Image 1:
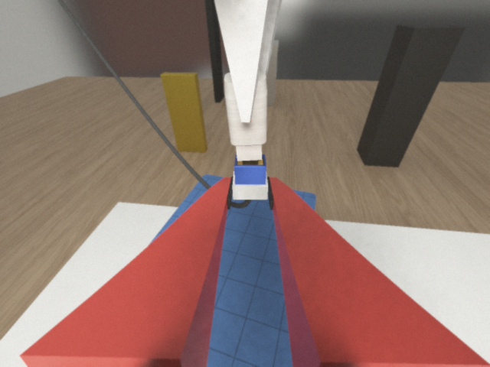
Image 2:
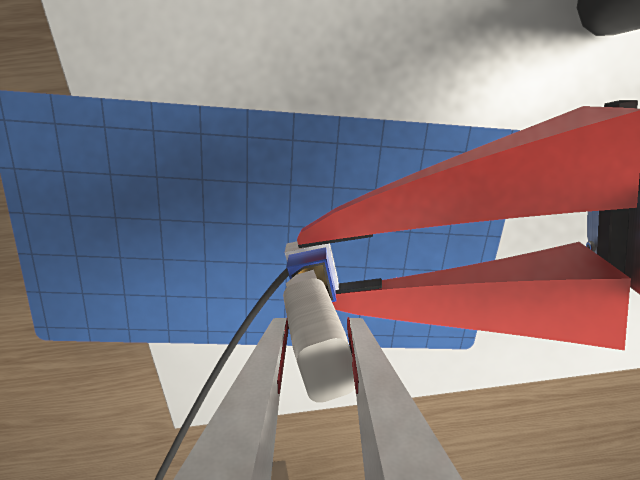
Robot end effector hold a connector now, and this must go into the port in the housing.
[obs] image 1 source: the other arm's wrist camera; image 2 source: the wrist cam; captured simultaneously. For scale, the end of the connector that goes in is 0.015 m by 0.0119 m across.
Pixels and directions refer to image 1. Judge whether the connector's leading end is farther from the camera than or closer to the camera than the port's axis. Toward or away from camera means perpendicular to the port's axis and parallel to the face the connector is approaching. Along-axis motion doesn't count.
Farther
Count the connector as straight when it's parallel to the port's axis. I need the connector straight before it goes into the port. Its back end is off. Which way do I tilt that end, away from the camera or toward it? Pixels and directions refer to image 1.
Away from the camera.
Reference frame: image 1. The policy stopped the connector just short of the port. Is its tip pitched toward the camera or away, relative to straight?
Its tip is pitched away from the camera.
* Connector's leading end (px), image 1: (249, 154)
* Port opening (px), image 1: (250, 160)
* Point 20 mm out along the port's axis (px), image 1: (250, 129)
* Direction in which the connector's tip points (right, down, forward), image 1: [0.06, 0.72, 0.70]
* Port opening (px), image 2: (311, 284)
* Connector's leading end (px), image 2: (303, 290)
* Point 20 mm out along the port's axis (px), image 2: (310, 311)
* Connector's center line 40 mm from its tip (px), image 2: (322, 353)
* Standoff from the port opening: 1.9 mm
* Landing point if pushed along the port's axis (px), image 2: (303, 287)
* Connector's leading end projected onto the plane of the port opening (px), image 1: (249, 157)
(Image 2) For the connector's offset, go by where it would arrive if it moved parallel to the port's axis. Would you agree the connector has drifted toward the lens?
No
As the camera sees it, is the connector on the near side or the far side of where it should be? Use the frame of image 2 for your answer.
the far side
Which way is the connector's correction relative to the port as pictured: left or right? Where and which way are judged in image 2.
Right
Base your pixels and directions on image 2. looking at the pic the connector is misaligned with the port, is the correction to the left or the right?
to the right
